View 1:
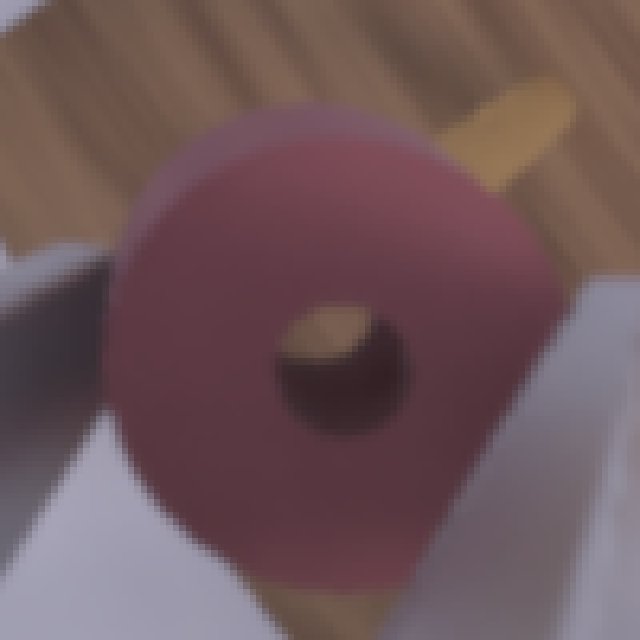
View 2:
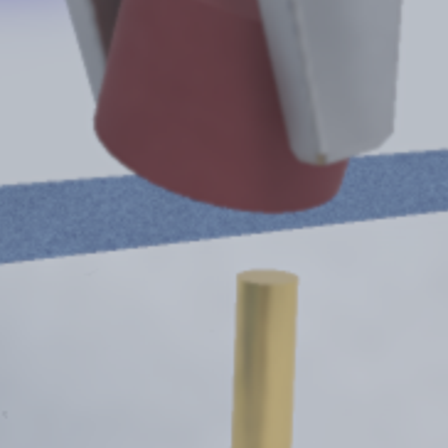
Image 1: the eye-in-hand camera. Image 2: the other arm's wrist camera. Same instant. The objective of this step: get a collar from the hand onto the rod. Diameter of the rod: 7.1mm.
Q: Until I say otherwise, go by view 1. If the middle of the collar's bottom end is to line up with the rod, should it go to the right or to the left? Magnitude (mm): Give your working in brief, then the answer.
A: Leading end at [314, 303], rod at [410, 208]
Gap along the axis ≈ 14.4 mm
Pushed straight on, it lands at [363, 264]
Its miss has a component of 48.5 px to the left
Scale that way ≈ 12.52 px/mm
Offset = 48.5 / 12.52 = 3.9 mm
Answer: Right, 3.9 mm
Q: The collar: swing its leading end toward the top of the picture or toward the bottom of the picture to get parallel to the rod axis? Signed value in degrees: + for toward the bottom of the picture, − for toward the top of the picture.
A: -1
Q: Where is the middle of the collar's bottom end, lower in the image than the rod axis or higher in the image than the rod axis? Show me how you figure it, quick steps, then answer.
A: Leading end at [314, 303], rod at [410, 208]
Gap along the axis ≈ 14.4 mm
Pushed straight on, it lands at [363, 264]
Its miss has a component of 59.6 px toward the bottom of the picture
Scale that way ≈ 12.48 px/mm
Offset = 59.6 / 12.48 = 4.8 mm
Answer: Lower
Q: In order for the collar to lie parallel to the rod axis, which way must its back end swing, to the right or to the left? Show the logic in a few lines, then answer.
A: Leading end at [314, 303]
20 mm back along its center line: [342, 369]
If it were straight, that would be at [227, 371]
The difference has a component of 109.7 px to the right
At about 15.82 px/mm, that's 109.7 / 15.82 = 6.9 mm
Its back end leans asin(6.9 / 20) = 20° that way, so its leading end points to the left
Answer: Left
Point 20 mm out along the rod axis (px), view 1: [346, 256]
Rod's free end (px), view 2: [267, 276]
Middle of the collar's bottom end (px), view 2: [217, 149]
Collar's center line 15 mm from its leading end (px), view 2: [251, 28]
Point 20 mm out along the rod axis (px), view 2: [274, 102]
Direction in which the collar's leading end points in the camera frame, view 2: [-0.26, 0.90, 0.36]
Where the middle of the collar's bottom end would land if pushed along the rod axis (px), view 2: [213, 274]
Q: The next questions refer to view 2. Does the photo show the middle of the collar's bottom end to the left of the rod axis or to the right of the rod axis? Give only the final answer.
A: Left
